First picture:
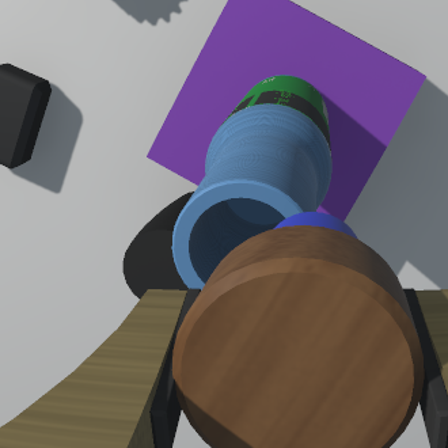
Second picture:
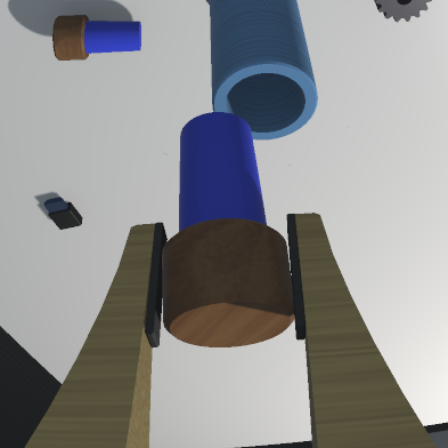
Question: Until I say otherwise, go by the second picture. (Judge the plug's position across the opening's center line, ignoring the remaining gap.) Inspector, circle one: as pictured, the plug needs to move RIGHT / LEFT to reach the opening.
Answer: Right
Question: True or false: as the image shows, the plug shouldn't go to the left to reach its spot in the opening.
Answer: True
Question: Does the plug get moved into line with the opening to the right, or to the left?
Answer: right
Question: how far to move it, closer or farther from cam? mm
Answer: closer, 1 mm
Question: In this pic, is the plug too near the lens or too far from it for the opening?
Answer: Too far
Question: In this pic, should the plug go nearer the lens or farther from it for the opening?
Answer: Nearer
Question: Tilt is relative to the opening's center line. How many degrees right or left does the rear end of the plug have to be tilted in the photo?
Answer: 1.6° left.
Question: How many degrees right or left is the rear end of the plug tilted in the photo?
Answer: 1.6° right.
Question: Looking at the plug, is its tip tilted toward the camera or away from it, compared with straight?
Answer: toward
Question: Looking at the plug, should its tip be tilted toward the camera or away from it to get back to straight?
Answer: away
